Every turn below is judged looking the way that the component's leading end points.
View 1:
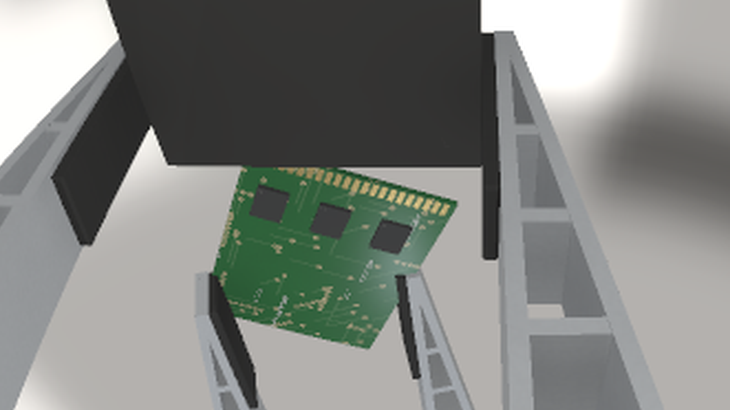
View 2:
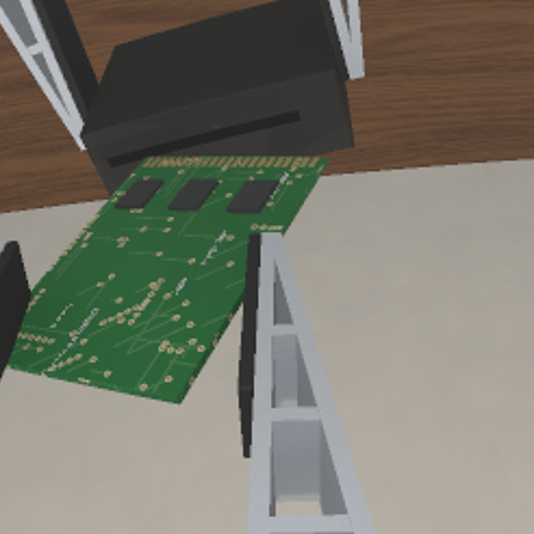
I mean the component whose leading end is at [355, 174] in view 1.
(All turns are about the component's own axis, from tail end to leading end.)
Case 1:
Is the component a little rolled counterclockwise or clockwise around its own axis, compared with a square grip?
Counterclockwise
